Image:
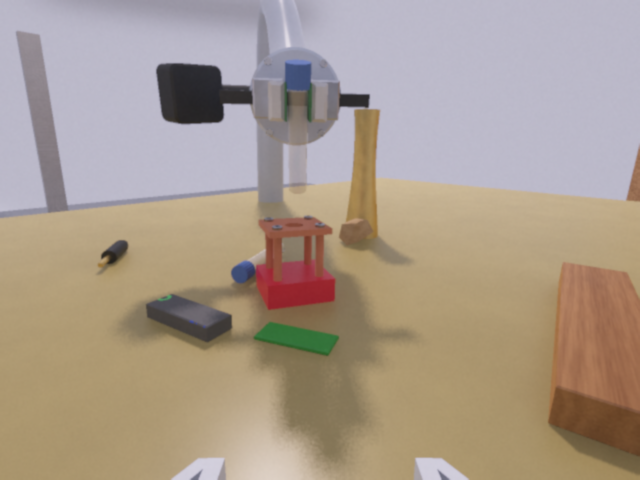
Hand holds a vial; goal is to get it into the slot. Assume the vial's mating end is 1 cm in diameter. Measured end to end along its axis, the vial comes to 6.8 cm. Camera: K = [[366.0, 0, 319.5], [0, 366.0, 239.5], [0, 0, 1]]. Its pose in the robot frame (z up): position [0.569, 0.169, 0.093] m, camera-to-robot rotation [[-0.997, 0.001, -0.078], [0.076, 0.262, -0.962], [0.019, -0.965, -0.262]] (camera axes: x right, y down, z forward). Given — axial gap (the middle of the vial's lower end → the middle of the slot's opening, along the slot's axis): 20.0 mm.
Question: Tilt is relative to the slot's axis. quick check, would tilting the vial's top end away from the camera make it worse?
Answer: no
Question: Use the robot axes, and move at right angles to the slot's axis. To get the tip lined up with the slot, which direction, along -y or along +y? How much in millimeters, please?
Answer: Unclear from this view: somewhere between 5.0 mm -y and 7.0 mm +y. I'd look again from closer, or from another side.
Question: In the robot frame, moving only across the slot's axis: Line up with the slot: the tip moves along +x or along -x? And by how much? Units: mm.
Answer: 2.1 mm +x
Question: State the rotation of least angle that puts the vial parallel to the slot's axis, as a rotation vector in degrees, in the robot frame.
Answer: [20, 0, 0]
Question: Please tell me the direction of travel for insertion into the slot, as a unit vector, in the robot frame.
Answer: [0.00, 0.00, -1.00]
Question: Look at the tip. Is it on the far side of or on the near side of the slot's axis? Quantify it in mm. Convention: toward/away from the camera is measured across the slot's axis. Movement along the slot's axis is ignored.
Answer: Can't tell exactly from this view: somewhere between 6.0 mm to the near side and 6.0 mm to the far side. I'd look again from closer, or from another side.
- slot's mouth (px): (294, 225)
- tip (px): (297, 190)
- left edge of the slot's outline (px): (284, 224)
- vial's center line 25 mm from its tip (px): (297, 149)
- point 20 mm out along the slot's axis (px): (294, 190)
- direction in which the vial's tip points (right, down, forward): [-0.04, 0.81, 0.58]
